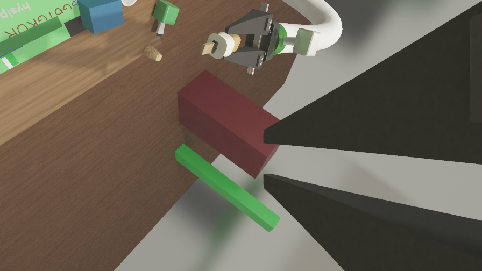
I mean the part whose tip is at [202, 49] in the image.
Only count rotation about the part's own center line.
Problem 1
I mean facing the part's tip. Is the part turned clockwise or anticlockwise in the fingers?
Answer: clockwise
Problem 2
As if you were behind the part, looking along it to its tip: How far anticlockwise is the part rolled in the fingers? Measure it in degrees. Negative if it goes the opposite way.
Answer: 16
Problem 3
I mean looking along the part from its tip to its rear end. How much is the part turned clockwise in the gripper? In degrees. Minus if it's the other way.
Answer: 16
